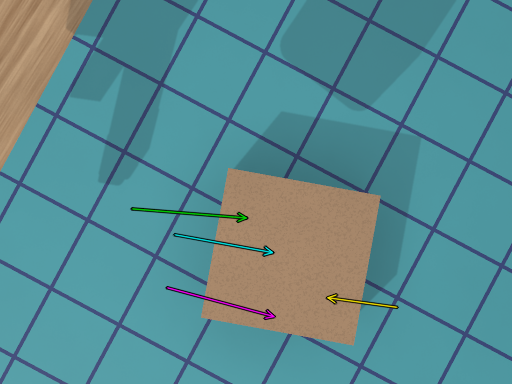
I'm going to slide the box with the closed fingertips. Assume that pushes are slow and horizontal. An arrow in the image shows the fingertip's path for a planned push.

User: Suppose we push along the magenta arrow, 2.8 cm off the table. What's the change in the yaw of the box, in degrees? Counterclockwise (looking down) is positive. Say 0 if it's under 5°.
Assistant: 33
